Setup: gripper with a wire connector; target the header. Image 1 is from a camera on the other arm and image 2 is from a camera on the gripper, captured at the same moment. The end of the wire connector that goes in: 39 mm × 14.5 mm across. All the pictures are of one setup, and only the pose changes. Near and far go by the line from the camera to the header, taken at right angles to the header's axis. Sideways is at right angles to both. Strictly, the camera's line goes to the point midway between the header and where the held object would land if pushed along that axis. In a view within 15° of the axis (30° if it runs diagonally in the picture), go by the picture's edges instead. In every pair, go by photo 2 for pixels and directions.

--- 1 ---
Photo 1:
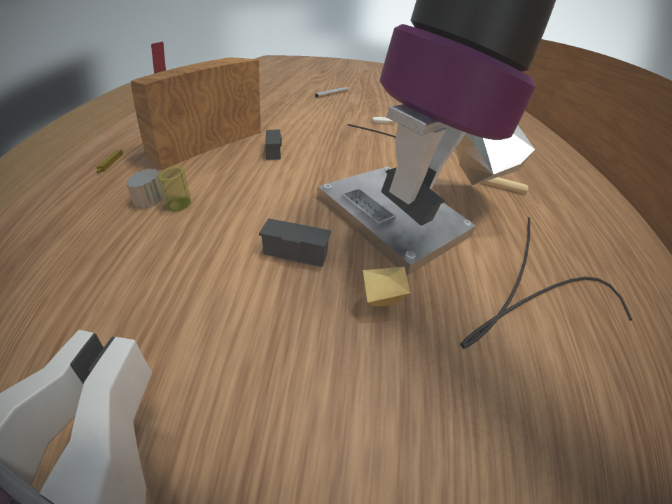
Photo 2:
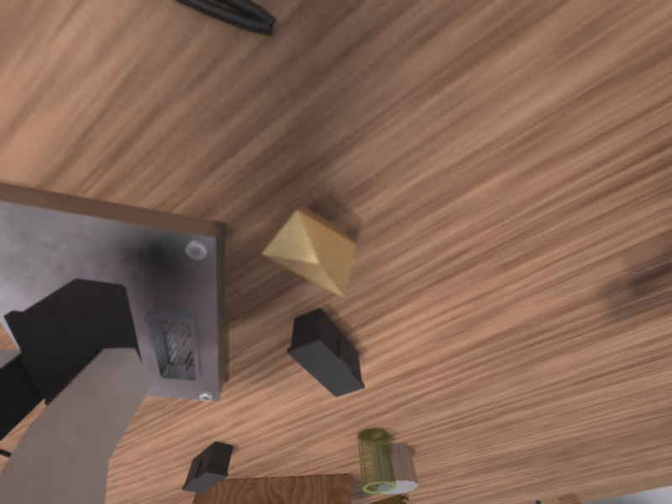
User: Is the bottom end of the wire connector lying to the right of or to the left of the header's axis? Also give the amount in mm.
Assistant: 21.3 mm left
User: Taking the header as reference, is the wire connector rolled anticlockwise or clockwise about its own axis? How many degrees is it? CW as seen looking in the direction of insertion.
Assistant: 3° anticlockwise
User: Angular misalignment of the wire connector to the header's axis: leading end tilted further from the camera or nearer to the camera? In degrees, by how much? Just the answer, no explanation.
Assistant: 5° further
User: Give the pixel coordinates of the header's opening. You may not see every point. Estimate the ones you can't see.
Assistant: (174, 353)

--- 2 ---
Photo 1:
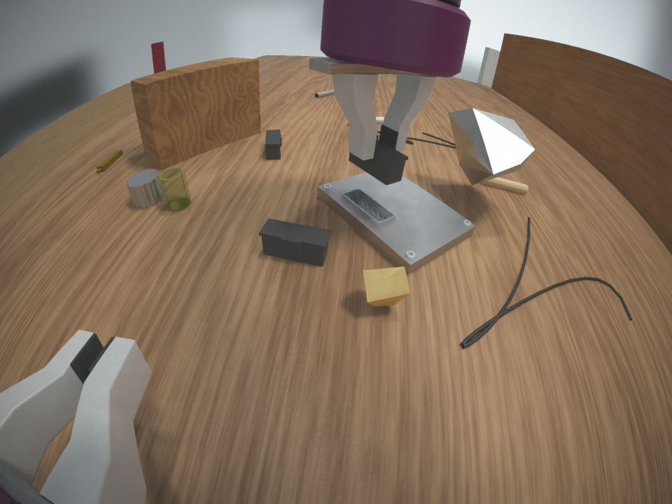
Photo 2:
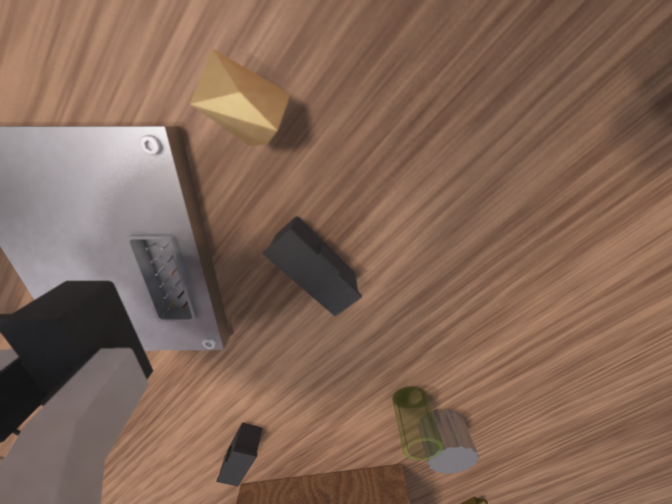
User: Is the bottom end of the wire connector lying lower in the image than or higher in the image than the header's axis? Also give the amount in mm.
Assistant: 0.0 mm
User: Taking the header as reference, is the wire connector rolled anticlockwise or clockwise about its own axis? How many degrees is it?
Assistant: 0°
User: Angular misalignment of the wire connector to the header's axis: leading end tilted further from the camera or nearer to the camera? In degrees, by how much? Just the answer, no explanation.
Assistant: 0°
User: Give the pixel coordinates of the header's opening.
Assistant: (163, 282)

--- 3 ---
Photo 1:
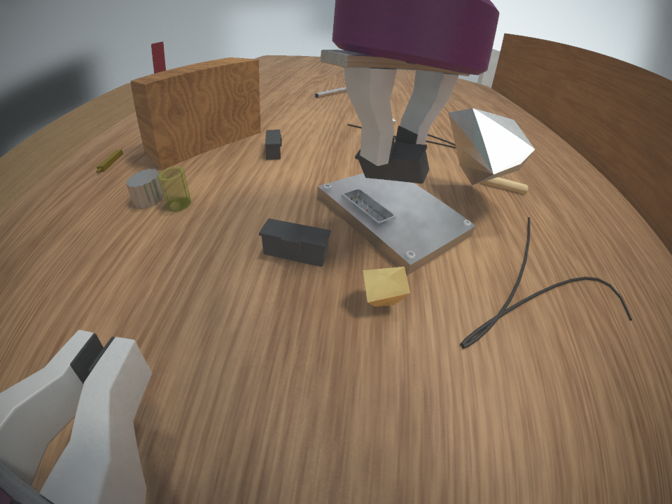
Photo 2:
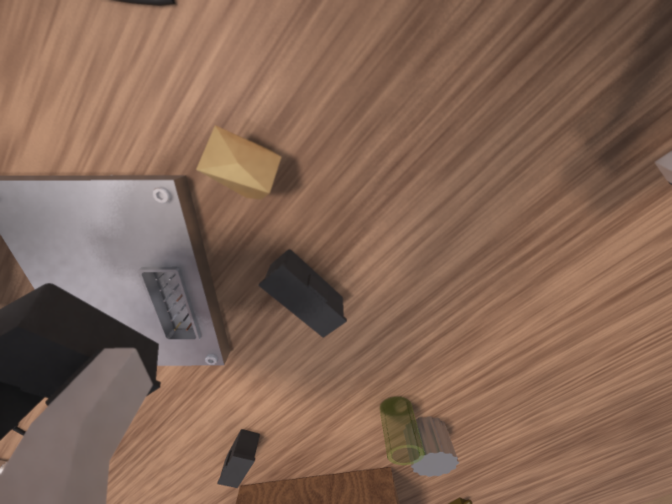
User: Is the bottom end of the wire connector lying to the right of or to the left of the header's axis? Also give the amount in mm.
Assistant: 14.5 mm left
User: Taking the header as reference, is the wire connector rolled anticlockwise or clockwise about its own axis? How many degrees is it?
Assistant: 23° anticlockwise
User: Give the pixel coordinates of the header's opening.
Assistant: (170, 308)
